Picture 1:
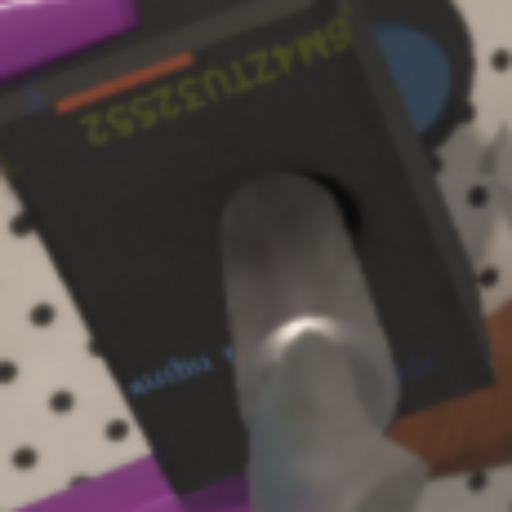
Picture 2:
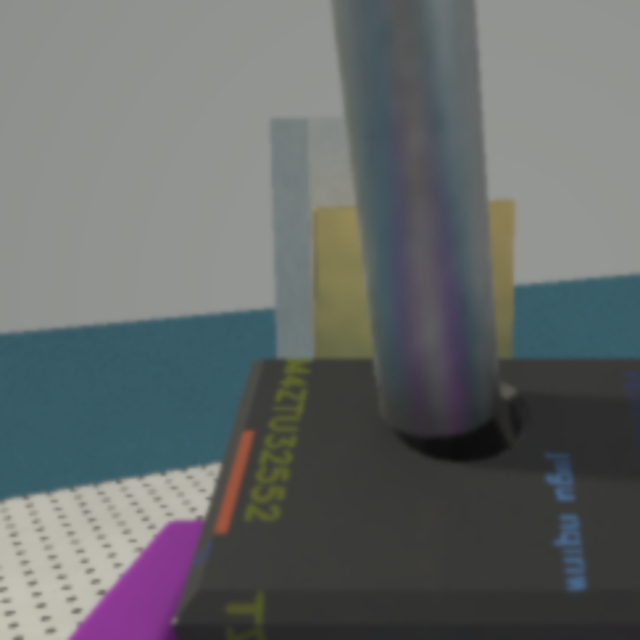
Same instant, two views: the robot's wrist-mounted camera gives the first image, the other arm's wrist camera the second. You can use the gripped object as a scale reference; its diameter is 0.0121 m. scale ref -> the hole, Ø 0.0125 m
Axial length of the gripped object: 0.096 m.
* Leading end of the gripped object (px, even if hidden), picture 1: (280, 227)
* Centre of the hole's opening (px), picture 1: (300, 234)
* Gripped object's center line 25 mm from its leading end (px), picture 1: (301, 315)
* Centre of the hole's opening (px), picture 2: (460, 415)
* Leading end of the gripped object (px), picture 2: (441, 413)
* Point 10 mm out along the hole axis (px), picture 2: (460, 334)
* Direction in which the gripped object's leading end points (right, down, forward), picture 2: [0.07, 0.90, 0.42]
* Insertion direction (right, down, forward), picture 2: [0.00, 0.84, 0.54]
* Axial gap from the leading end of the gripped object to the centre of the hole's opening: 1.3 mm
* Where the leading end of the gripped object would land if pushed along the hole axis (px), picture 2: (441, 423)
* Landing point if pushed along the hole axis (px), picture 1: (281, 222)
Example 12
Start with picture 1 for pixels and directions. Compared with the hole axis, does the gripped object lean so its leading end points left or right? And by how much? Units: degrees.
5° left
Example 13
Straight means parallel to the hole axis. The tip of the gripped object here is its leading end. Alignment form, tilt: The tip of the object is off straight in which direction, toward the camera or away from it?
The tip is off straight by 7° away from the camera.
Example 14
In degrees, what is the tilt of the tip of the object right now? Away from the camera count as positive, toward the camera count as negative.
+7°
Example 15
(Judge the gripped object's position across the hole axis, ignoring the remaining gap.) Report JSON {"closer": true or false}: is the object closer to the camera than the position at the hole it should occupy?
{"closer": true}
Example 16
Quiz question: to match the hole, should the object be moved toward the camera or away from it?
Away from it
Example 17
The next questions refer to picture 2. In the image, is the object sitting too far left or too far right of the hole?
Left
